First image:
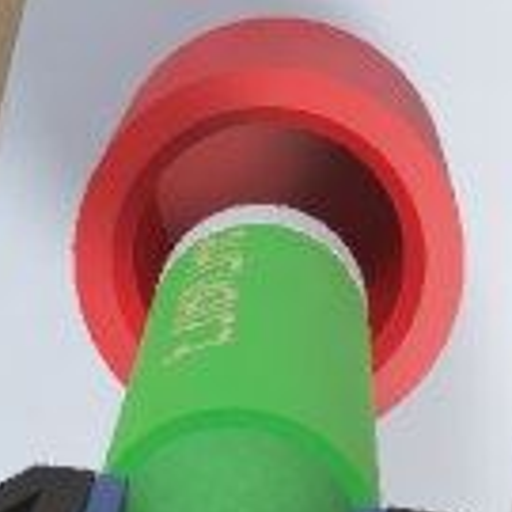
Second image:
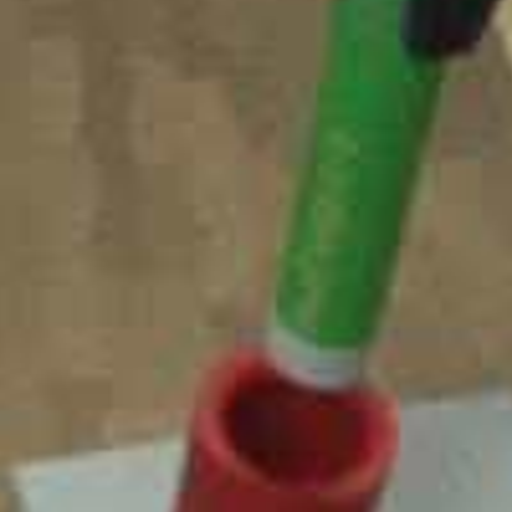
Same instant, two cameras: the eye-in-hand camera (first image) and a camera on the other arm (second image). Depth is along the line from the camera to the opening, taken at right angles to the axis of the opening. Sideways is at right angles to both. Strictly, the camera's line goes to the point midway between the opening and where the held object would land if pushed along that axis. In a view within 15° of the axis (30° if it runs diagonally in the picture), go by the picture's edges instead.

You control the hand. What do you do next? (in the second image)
It's lined up and straight, so push it straight in.
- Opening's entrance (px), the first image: (267, 261)
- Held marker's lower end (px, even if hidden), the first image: (261, 305)
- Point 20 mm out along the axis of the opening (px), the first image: (262, 310)
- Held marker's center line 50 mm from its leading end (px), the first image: (242, 470)
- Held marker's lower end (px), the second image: (317, 353)
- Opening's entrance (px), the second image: (297, 420)
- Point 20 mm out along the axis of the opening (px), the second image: (318, 337)
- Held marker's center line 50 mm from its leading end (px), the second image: (374, 112)
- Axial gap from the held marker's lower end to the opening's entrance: 16 mm
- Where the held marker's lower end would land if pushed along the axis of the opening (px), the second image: (299, 420)
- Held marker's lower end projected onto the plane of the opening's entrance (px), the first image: (266, 265)
